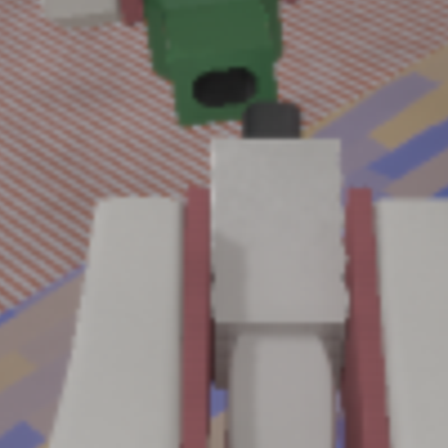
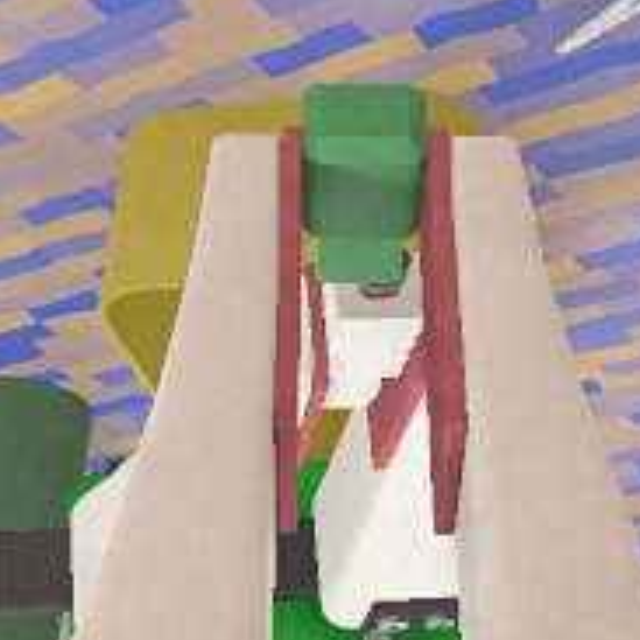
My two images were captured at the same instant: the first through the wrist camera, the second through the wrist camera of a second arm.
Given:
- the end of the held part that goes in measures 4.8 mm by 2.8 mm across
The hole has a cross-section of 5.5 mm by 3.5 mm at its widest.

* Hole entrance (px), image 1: (225, 87)
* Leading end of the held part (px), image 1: (272, 114)
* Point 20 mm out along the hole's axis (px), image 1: (250, 224)
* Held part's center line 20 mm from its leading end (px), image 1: (276, 290)
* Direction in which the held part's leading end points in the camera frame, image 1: [0.02, -0.72, 0.70]
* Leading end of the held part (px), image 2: (389, 258)
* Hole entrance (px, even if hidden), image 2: (358, 256)
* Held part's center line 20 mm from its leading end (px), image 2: (363, 329)
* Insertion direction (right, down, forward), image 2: [-0.02, -0.56, -0.83]
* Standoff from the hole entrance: 2.5 mm
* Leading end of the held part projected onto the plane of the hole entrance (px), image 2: (391, 244)
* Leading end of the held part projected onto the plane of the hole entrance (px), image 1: (268, 98)
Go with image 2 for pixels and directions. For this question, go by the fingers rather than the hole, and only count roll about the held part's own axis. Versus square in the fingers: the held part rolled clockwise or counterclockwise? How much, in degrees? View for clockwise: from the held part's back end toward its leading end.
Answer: 0 deg
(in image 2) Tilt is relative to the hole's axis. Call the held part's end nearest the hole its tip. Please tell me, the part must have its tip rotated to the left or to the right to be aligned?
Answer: To the left.
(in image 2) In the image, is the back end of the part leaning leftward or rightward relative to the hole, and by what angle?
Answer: Leftward, 7°
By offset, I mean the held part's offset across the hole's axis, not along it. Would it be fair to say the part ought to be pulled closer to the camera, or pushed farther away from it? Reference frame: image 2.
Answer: pulled
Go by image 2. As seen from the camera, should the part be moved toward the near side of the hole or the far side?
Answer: near
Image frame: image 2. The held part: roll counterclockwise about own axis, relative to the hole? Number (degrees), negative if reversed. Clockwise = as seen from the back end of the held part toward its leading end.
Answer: -6
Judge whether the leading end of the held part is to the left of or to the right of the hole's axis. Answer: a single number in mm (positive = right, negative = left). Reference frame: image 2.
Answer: +3.3
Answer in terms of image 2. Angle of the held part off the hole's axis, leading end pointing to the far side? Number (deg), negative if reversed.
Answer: -8
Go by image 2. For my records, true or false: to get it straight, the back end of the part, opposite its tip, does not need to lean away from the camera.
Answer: True
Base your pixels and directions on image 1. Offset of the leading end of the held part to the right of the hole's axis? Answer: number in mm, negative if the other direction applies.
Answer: +3.3
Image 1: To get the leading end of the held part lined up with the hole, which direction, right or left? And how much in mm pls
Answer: Left, 3.3 mm
